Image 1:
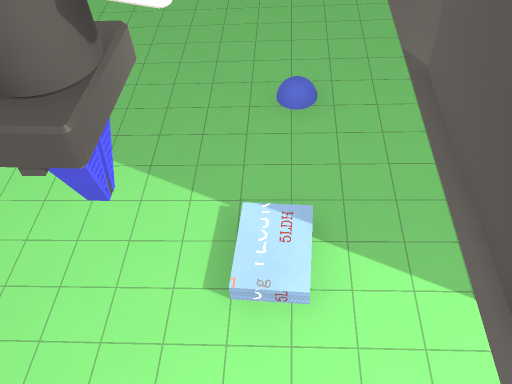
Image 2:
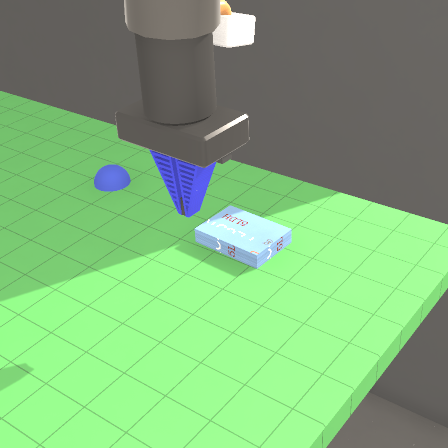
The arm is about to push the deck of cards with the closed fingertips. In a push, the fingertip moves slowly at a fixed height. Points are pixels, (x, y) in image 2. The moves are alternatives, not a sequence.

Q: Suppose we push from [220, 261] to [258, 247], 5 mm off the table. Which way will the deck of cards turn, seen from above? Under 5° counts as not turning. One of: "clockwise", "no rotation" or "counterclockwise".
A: counterclockwise

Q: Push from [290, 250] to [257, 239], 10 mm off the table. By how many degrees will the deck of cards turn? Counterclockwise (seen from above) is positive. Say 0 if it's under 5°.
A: 0

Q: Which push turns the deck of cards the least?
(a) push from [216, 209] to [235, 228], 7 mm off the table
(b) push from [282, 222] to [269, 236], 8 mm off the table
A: (a)

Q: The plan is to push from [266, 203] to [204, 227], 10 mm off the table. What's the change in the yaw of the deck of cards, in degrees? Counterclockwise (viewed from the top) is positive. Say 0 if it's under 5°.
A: 47

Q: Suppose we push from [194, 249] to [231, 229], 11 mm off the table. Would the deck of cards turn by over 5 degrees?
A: Yes

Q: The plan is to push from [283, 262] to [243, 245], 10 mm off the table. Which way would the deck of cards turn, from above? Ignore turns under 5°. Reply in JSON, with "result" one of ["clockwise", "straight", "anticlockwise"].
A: {"result": "clockwise"}

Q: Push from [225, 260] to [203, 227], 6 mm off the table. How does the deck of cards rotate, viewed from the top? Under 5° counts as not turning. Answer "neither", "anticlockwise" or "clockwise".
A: clockwise
